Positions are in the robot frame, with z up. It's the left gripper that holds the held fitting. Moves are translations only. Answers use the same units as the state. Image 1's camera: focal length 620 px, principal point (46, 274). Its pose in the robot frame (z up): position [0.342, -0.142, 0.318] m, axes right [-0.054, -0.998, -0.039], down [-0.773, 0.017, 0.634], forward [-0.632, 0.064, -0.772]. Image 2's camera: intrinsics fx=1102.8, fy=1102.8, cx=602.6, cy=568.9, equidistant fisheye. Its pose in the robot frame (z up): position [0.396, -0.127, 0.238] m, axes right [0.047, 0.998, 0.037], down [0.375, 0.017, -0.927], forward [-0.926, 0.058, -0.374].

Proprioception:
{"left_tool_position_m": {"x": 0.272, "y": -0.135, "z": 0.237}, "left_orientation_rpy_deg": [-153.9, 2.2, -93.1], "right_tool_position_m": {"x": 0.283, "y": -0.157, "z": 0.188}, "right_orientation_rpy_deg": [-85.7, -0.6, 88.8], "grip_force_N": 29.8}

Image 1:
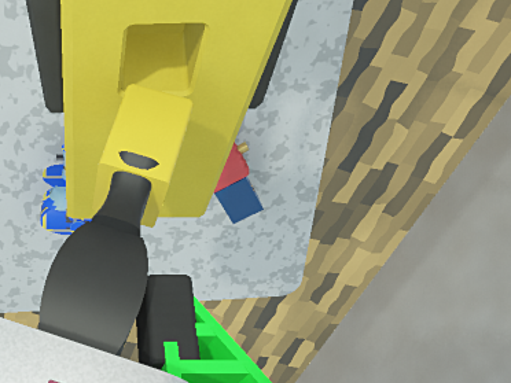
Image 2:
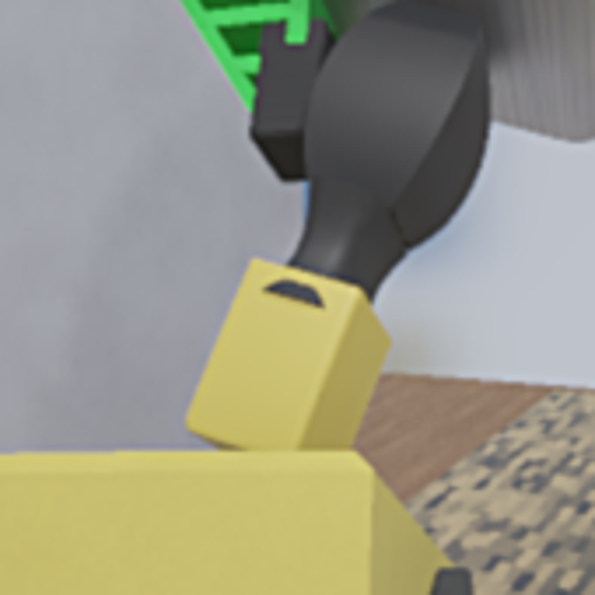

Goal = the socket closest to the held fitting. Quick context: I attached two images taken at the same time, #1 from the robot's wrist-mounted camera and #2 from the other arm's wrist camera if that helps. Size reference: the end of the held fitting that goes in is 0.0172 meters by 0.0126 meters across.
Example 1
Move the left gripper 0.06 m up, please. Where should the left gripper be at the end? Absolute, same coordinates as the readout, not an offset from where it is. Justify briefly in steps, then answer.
Now at {"x": 0.272, "y": -0.135, "z": 0.237}
Move by {"x": 0.000, "y": 0.000, "z": 0.060}
x: 0.272 + 0.000 = 0.272
y: -0.135 + 0.000 = -0.135
z: 0.237 + 0.060 = 0.297
So: {"x": 0.272, "y": -0.135, "z": 0.297}
